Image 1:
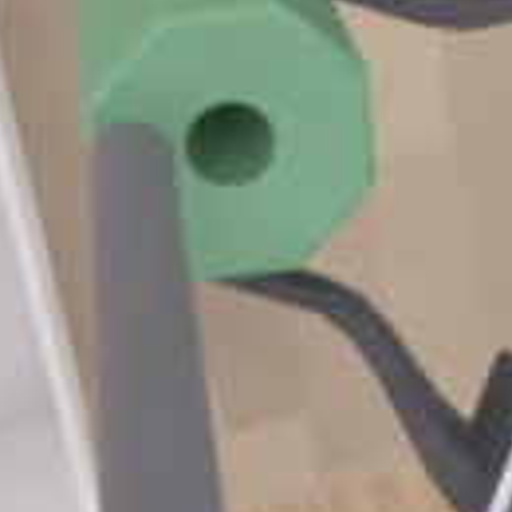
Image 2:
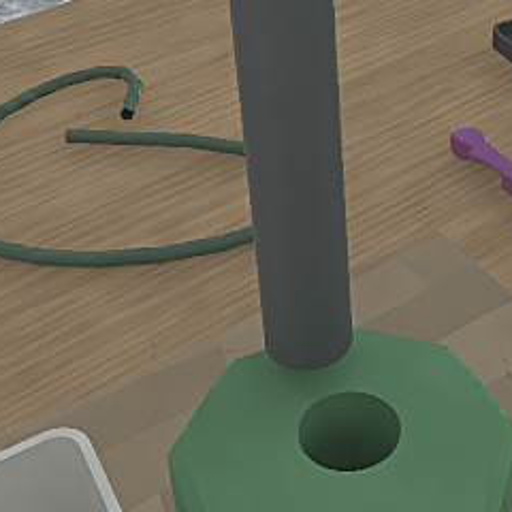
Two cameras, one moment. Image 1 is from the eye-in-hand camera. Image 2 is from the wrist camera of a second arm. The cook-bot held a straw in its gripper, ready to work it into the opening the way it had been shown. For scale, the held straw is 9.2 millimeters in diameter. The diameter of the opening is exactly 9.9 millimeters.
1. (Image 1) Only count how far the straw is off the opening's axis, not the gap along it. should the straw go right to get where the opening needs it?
yes
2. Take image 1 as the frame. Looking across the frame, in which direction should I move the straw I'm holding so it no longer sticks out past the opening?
To the right.
